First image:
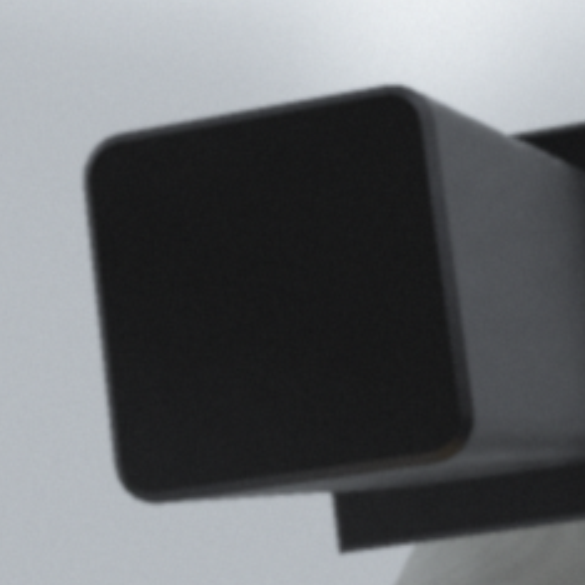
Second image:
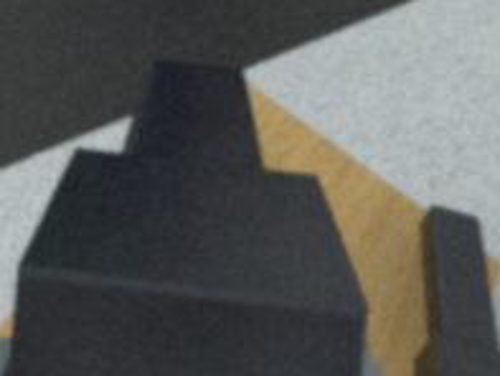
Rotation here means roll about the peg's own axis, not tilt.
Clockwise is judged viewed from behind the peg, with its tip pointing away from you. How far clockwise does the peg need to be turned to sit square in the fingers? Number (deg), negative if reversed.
-5

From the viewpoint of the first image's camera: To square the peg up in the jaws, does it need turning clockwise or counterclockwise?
Clockwise

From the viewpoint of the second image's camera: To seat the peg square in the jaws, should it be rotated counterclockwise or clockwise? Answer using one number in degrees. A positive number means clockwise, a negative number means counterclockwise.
-5

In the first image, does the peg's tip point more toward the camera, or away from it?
Toward

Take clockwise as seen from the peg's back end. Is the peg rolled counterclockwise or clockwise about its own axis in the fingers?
Clockwise
